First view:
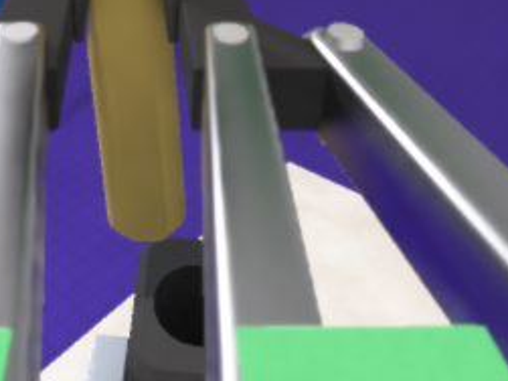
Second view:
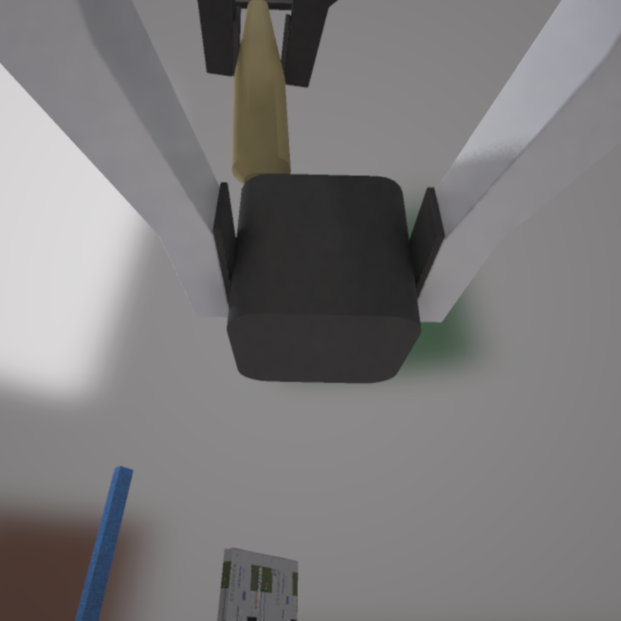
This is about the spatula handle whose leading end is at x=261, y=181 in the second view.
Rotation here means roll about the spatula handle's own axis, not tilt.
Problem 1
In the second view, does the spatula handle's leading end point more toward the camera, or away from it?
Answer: Toward
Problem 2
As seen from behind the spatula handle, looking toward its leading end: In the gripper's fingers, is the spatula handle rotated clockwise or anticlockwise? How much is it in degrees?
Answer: 4° clockwise
